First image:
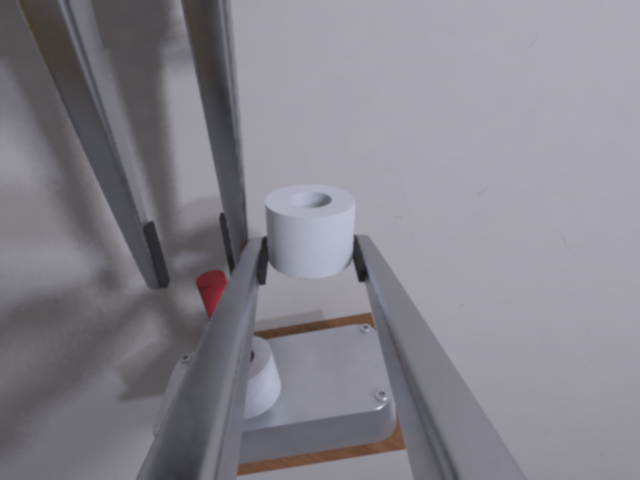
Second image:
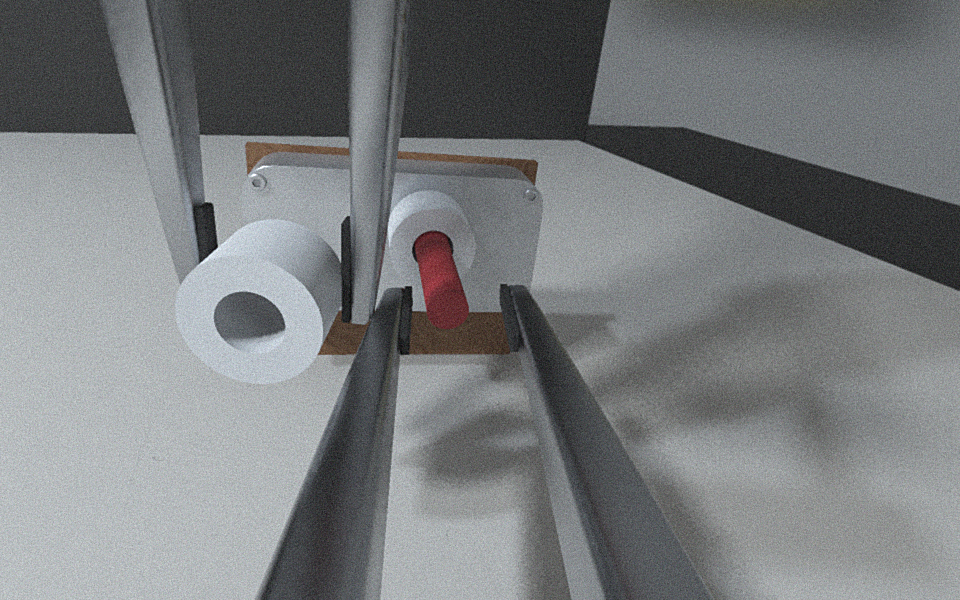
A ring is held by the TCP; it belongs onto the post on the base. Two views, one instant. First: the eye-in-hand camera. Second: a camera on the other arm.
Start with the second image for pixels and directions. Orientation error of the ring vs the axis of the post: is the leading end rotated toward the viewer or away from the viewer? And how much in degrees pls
0°
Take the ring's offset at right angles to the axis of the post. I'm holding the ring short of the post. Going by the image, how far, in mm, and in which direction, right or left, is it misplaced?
38 mm, left
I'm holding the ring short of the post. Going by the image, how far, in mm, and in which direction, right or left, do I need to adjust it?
38 mm, right
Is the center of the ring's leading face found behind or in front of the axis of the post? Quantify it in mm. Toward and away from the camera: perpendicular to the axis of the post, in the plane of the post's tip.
in front, 13 mm
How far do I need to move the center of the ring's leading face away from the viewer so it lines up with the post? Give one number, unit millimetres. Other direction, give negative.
13
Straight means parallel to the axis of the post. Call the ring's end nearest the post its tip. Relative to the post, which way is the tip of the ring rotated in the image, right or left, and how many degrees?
Right, 10 degrees
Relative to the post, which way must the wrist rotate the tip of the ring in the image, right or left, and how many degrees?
Left, 10 degrees
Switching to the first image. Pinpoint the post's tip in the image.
[210, 277]
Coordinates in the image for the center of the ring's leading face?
[310, 256]
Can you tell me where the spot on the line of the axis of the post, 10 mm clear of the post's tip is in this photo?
[202, 254]
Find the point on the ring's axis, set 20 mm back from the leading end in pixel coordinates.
[310, 200]
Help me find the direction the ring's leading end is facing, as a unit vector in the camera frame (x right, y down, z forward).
[0.00, 0.89, 0.46]
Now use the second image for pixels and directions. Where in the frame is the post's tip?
[448, 310]
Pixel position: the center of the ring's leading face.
[283, 278]
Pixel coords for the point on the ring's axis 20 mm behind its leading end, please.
[250, 322]
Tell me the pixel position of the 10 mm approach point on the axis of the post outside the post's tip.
[452, 330]
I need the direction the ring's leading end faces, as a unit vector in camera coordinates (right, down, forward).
[0.01, -0.44, 0.90]
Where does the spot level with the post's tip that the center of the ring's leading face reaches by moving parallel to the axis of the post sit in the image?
[288, 263]
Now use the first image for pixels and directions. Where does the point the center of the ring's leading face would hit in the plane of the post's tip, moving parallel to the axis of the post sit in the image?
[314, 277]
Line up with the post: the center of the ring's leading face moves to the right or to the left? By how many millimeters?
left, 35 mm
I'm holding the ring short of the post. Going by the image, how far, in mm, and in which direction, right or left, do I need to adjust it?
35 mm, left
